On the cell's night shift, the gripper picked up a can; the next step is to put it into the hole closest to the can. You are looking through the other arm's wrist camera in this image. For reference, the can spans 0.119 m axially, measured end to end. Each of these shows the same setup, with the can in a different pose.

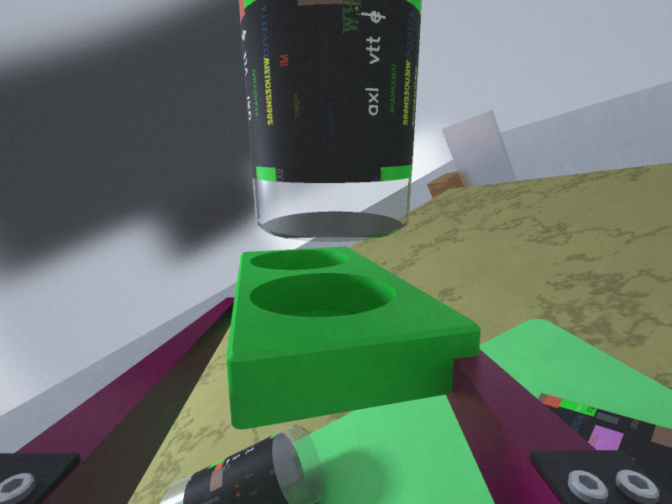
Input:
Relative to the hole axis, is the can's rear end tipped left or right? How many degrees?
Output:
0 degrees
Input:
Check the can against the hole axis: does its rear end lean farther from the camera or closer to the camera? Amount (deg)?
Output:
6 degrees closer
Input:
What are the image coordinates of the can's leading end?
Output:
(332, 223)

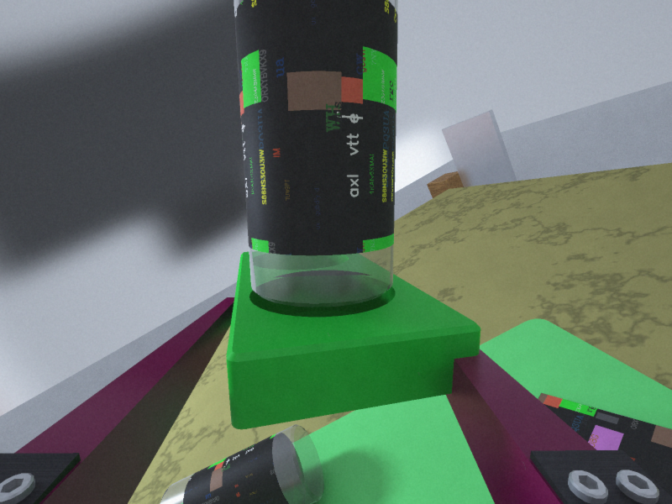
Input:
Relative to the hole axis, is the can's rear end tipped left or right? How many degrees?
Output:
0 degrees
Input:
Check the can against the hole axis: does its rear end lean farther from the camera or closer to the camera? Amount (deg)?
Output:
0 degrees
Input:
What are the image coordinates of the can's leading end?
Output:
(322, 285)

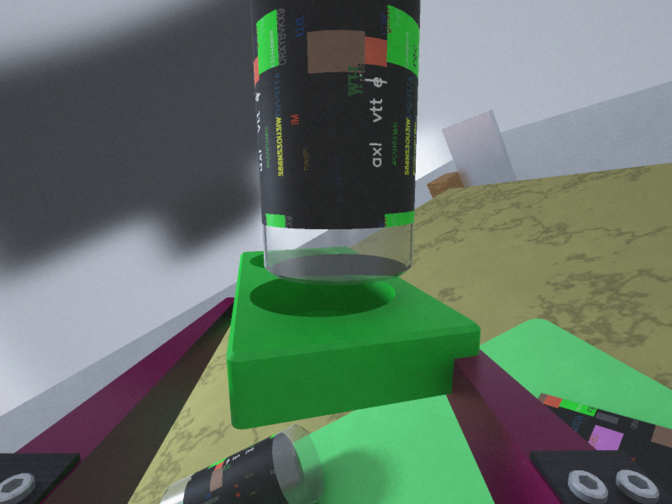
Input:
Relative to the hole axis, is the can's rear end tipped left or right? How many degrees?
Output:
0 degrees
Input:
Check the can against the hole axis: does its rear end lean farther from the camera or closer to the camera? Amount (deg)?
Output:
0 degrees
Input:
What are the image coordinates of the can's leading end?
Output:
(338, 266)

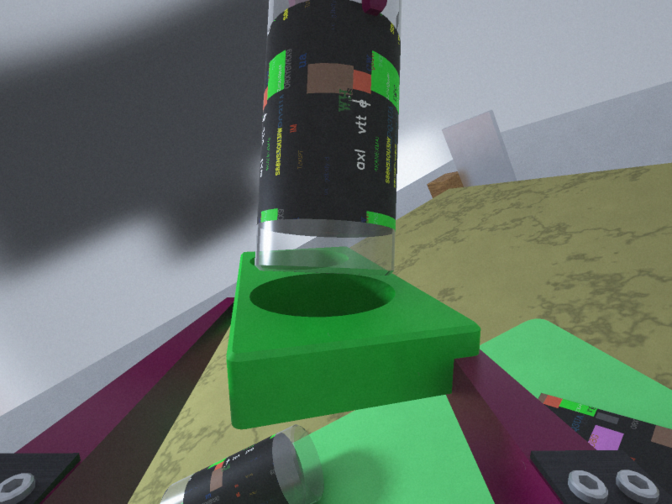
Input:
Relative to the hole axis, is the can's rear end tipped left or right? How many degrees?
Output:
4 degrees right
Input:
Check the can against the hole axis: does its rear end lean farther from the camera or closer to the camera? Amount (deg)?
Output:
14 degrees farther
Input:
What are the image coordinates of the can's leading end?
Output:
(324, 273)

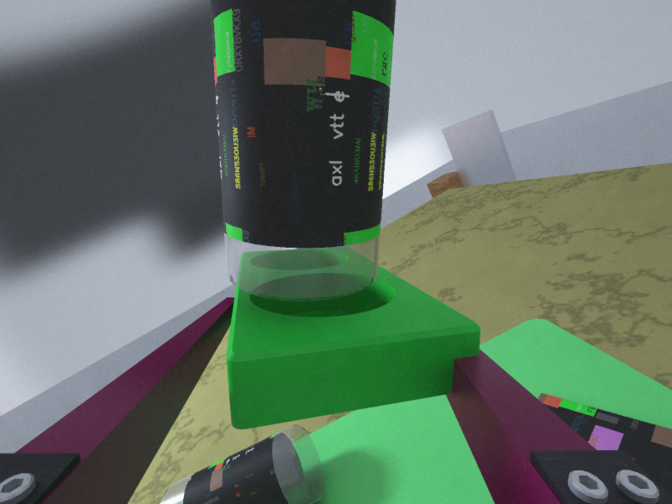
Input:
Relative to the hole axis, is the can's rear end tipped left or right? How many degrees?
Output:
2 degrees right
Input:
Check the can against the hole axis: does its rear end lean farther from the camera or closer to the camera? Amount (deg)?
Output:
6 degrees closer
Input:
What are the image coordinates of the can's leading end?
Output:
(303, 273)
